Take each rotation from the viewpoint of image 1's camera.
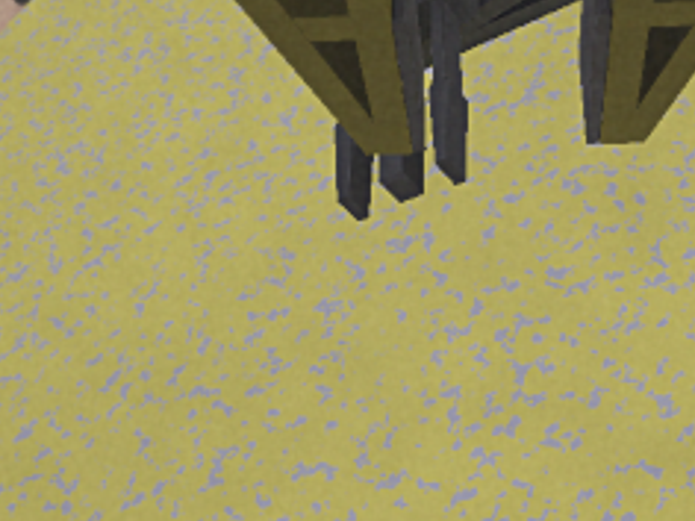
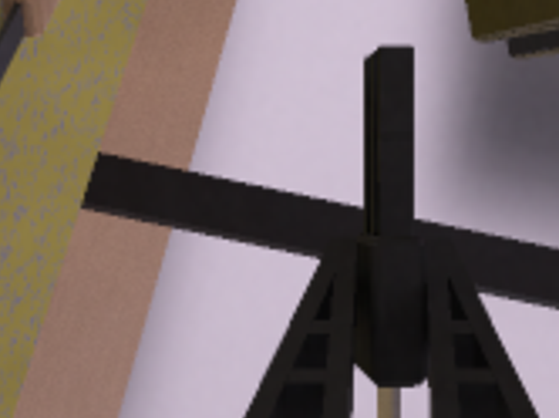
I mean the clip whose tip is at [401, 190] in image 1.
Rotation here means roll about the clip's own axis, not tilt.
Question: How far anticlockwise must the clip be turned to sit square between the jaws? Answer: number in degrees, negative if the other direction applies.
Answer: -9
